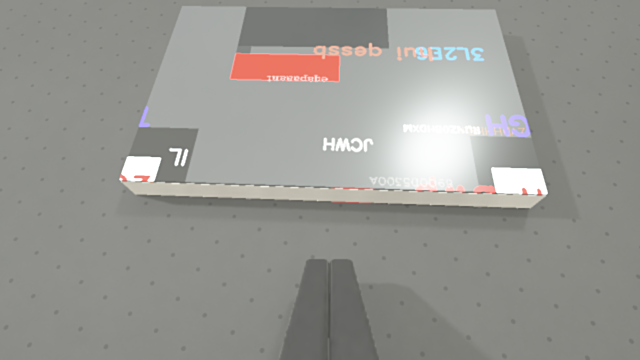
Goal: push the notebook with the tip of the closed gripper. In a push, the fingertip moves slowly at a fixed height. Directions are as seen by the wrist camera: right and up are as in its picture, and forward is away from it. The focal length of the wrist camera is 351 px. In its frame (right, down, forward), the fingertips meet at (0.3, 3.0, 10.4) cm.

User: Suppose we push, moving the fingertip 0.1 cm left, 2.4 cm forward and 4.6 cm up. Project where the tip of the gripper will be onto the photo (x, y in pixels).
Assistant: (325, 135)

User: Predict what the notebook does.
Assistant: It slides along with almost no turn.

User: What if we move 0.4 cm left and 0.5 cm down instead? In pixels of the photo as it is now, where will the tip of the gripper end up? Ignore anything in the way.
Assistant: (316, 297)

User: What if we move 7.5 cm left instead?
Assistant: (75, 279)
